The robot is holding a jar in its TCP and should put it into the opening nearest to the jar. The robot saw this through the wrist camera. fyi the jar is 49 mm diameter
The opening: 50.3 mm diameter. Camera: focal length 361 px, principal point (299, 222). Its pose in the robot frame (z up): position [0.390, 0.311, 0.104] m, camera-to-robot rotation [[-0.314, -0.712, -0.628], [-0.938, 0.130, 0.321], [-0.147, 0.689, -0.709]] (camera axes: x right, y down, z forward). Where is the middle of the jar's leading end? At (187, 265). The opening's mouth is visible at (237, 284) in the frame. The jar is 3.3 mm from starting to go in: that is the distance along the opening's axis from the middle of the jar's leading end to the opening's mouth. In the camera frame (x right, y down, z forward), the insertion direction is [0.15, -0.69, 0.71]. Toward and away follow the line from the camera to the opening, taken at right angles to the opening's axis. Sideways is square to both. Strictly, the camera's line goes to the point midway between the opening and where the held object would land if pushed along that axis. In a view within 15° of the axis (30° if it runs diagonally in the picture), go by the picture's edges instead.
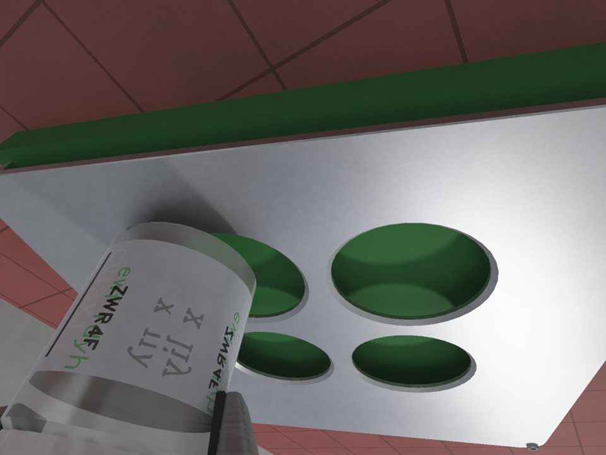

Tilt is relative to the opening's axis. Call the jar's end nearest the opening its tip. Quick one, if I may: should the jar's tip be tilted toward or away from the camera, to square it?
Away
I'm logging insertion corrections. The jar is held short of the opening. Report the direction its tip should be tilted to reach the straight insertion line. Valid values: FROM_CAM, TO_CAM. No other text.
FROM_CAM
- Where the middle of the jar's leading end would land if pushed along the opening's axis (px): (191, 258)
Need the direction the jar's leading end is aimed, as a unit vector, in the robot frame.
[0.07, -0.03, -1.00]
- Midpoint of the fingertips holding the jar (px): (127, 405)
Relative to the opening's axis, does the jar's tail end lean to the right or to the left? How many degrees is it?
1 deg right
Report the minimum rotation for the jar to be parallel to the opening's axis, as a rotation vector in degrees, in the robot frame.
[2, 4, 0]
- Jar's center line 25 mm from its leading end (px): (158, 334)
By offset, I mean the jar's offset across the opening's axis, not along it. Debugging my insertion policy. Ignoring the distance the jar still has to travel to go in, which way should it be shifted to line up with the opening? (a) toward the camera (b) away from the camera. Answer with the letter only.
b
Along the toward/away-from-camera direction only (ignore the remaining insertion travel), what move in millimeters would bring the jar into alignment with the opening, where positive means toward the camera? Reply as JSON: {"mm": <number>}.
{"mm": -5.3}
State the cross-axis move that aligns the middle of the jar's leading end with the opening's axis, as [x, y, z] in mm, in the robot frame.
[-16.0, -10.5, 0.0]
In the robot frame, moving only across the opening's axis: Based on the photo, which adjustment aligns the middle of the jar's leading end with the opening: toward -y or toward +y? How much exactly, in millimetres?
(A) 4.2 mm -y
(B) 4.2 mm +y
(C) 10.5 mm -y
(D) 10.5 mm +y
C
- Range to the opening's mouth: 13.7 cm
